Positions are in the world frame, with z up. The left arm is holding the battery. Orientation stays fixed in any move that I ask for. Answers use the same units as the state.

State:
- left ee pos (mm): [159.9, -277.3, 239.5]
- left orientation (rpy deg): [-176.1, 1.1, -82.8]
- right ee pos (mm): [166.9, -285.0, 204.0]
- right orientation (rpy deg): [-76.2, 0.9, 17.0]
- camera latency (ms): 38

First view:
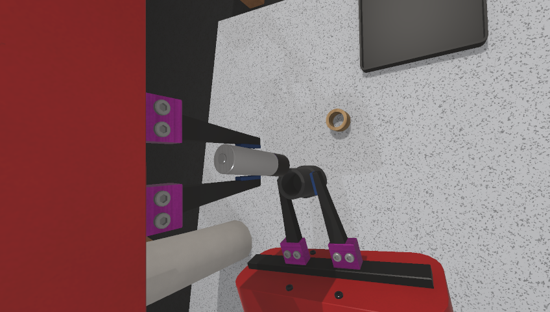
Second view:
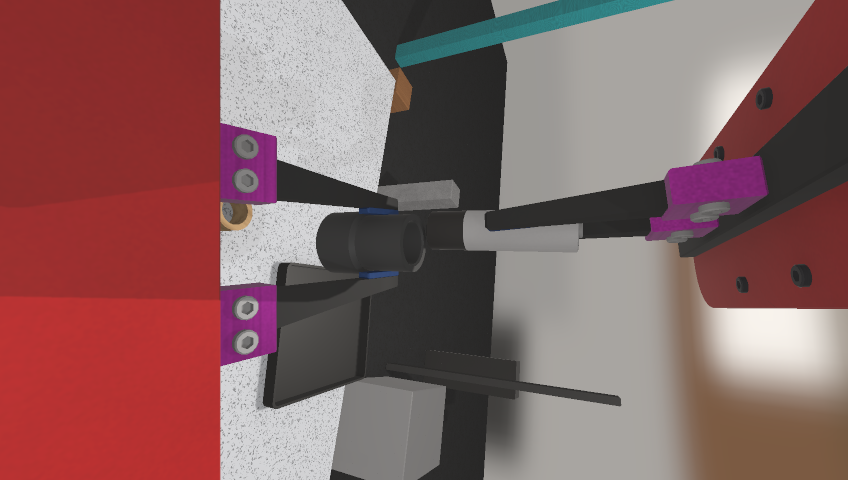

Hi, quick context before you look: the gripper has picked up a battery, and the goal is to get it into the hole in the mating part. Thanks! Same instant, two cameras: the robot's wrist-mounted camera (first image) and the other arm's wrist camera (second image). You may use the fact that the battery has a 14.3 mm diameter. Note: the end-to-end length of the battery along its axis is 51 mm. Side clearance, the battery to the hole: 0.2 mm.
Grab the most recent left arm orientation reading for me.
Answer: [-176.1, 1.1, -82.8]
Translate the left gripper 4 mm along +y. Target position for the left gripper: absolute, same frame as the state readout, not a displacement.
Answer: [159.9, -273.3, 239.5]
